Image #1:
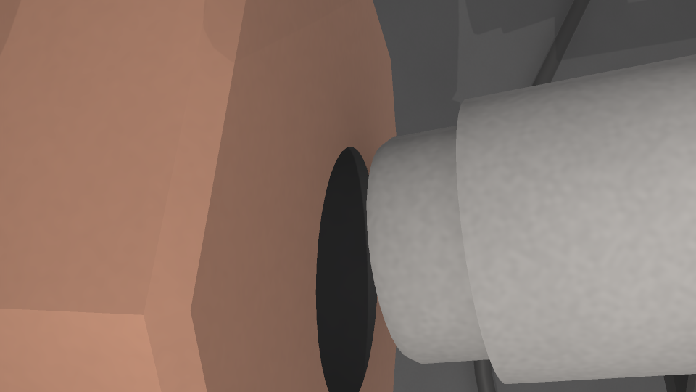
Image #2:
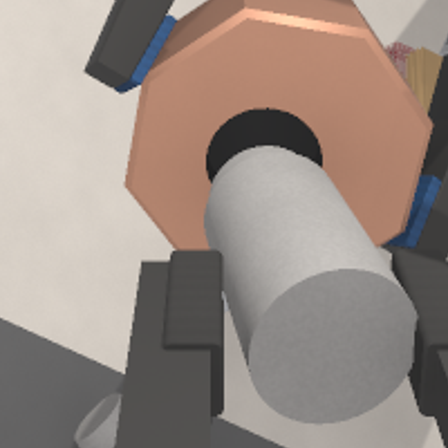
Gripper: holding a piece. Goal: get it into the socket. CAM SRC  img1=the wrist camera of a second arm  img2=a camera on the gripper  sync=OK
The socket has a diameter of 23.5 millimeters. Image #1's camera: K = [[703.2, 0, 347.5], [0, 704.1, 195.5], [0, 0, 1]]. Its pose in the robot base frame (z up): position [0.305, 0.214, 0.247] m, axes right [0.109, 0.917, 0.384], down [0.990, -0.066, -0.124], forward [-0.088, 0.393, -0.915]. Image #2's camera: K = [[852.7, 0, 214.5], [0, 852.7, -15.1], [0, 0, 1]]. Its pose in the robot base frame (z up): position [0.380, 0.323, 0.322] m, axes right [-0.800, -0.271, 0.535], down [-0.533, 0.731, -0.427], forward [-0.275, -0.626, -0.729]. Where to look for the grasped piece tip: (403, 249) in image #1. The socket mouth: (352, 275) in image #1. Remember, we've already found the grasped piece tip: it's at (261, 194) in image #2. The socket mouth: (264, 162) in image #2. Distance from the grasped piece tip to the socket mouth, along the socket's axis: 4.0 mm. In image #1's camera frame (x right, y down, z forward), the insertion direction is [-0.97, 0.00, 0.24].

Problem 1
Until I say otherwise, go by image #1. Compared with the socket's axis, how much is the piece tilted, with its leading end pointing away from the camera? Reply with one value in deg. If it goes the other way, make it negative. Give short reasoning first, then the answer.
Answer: If it were straight, the piece would be seen about 81° from end-on
It's seen about 74° from end-on
Its back end leans 81 - 74 = 7° nearer to the camera, so its leading end points further from the camera
Final answer: 7
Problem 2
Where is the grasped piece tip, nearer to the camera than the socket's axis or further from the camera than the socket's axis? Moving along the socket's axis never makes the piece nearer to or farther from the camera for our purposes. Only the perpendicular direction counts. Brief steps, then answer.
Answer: Image #1: leading end at (403, 249), socket at (352, 275)
Image #2: leading end at (261, 194), socket at (264, 162)
Let g be the gap along the axis, d the offset away from image #1's camera, and s the offset downward in image #1
s ≈ -2.5 mm
In image #1 it looks 4.8 mm out along the axis: 0.97 g + 0.23 d = 4.8
In image #2 it looks -1.3 mm across the axis (right is positive): -0.71 d - 0.7 s = -1.3
Solving: g = 3.9 mm, d = 4.3 mm
Final answer: further
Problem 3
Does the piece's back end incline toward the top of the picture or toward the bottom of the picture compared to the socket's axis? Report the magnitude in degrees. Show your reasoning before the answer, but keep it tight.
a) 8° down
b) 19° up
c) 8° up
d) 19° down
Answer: Leading end at (403, 249)
20 mm back along its center line: (623, 221)
If it were straight, that would be at (624, 253)
The difference has a component of 30.6 px toward the top of the picture
At about 11.35 px/mm, that's 30.6 / 11.35 = 2.7 mm
Its back end leans asin(2.7 / 20) = 8° that way, so its leading end points toward the bottom of the picture
Final answer: c
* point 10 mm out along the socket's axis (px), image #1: (462, 278)
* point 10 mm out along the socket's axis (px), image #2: (267, 186)
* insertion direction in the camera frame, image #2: [0.00, -0.26, 0.97]
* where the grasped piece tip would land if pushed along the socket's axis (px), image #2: (260, 184)
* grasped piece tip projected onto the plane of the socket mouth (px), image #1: (363, 248)
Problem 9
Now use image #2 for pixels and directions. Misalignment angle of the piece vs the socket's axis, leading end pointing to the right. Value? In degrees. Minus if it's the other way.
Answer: -10
